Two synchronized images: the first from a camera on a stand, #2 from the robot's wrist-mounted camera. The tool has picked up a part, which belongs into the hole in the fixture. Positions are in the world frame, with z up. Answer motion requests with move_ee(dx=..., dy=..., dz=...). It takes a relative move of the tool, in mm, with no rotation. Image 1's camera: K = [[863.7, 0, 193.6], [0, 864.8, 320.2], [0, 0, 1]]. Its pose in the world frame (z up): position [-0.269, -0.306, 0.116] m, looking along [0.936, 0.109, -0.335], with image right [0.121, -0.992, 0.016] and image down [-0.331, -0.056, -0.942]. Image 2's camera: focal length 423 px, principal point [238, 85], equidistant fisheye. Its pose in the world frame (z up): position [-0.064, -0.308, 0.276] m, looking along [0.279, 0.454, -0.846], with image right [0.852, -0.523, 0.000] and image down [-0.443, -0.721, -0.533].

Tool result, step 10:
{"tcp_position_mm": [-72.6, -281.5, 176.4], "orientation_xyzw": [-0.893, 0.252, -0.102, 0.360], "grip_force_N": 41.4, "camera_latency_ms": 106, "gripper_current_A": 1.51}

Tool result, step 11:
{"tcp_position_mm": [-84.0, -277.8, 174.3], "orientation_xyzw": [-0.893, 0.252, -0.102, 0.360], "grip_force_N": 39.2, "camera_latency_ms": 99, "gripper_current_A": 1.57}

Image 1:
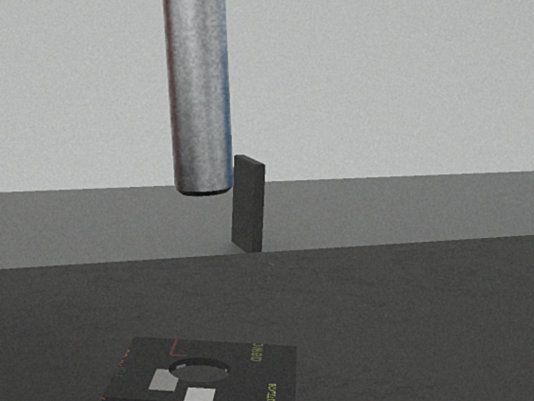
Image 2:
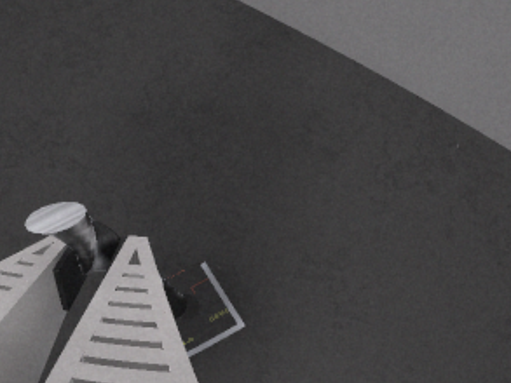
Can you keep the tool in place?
move_ee(dx=0.0, dy=0.0, dz=0.0)
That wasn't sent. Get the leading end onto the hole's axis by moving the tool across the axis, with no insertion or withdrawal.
move_ee(dx=1.3, dy=0.4, dz=0.0)
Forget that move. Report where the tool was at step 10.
[-72.6, -281.5, 176.4]
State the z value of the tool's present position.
174.3 mm
